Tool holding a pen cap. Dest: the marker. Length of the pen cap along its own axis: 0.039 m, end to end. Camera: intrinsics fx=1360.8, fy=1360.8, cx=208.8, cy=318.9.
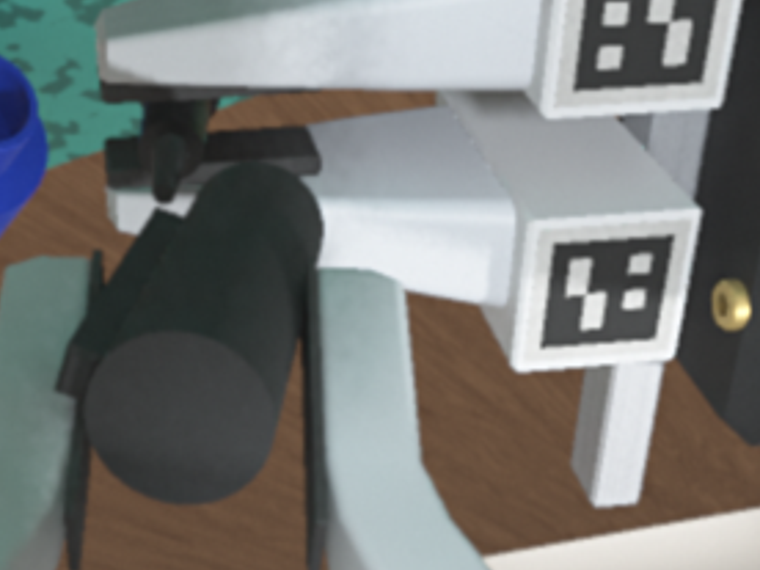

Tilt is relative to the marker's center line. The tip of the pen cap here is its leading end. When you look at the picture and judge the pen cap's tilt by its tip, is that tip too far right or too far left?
The tip is too far right.
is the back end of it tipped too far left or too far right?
left
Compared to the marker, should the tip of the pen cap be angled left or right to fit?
Left.
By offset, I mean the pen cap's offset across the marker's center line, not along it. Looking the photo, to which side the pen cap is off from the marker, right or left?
Right
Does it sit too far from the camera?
Yes.
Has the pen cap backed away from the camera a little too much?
Yes
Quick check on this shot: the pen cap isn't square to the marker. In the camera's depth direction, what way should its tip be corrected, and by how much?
Toward the camera, 9°
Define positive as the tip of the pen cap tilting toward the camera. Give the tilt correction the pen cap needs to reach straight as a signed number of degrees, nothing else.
9
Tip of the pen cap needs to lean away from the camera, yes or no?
No
